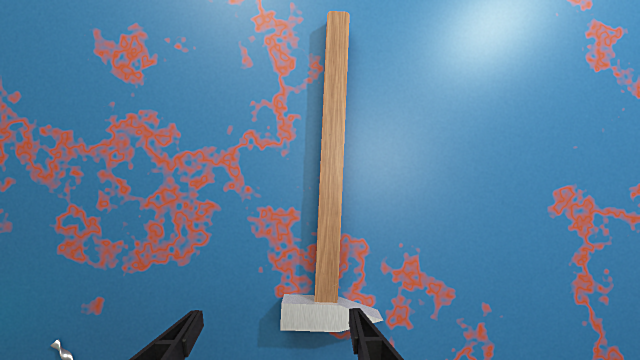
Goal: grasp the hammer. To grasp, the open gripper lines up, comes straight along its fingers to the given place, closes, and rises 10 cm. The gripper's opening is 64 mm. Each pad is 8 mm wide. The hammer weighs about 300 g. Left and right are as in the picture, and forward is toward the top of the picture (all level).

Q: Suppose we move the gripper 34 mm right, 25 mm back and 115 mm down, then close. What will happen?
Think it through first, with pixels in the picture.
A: Open fingertips: [296, 287] and [372, 287]
Their height above the table: 22 mm
Way in: clear.
Between the pads: nothing. They close 5 mm short of it.
Answer: The fingers miss it, and close on air.

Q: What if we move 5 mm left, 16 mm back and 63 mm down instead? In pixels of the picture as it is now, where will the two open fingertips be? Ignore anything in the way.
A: [231, 300] and [330, 299]

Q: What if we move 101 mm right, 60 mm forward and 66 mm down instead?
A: [391, 184] and [484, 183]

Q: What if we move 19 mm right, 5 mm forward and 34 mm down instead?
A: [260, 281] and [374, 280]

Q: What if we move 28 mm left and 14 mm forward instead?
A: [139, 287] and [285, 285]
